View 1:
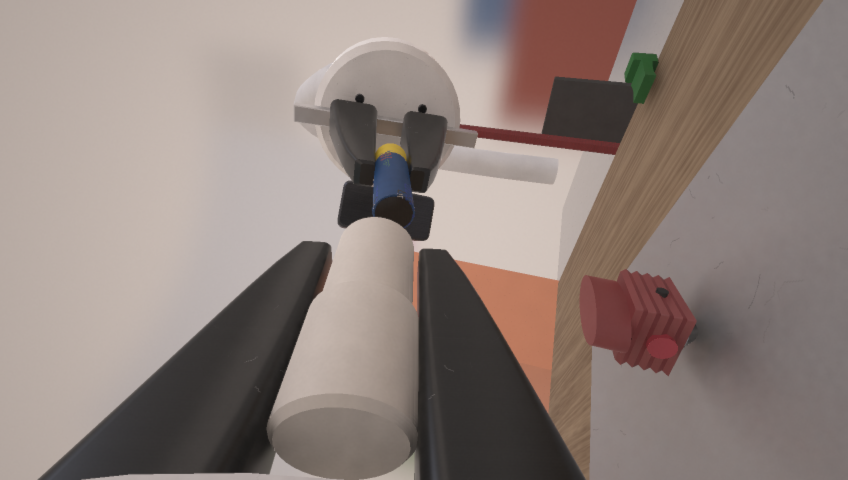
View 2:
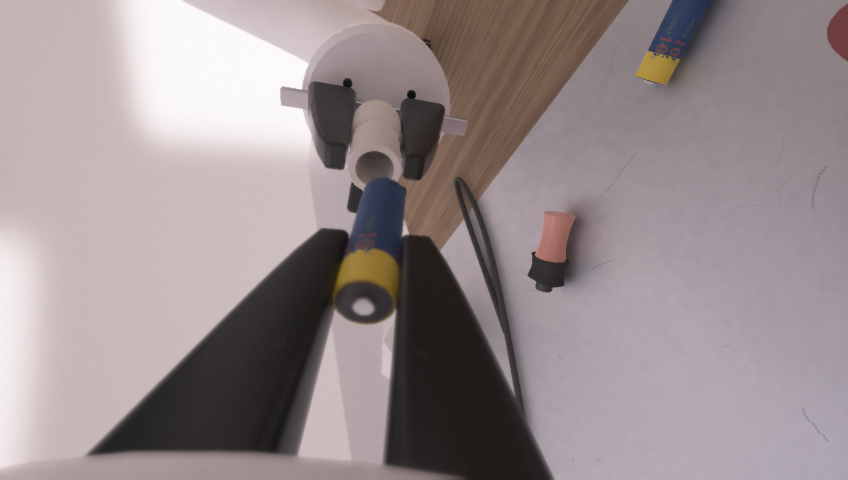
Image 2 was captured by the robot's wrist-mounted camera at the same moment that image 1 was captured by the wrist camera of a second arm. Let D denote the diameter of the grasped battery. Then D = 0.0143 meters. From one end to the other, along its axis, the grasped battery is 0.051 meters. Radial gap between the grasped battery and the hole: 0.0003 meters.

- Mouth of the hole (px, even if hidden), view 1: (376, 248)
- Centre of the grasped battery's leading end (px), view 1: (393, 213)
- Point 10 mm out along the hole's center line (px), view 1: (380, 230)
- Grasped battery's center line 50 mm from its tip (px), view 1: (390, 158)
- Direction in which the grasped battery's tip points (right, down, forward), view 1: [0.10, 0.56, -0.82]
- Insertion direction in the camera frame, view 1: [0.01, 0.55, -0.84]
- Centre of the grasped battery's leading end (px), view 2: (384, 196)
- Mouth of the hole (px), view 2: (374, 169)
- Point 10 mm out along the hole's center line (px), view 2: (374, 180)
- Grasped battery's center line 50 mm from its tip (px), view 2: (364, 303)
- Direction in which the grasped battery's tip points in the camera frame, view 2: [0.00, -0.57, 0.82]
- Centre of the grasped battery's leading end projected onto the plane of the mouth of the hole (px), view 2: (384, 167)
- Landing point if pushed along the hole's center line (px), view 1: (388, 253)
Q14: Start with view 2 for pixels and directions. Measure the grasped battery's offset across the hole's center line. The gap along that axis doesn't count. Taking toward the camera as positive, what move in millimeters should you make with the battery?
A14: -1.1 mm
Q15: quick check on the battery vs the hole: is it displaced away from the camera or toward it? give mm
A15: toward the camera, 1.1 mm
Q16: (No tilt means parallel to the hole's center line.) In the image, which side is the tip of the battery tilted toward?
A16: Right
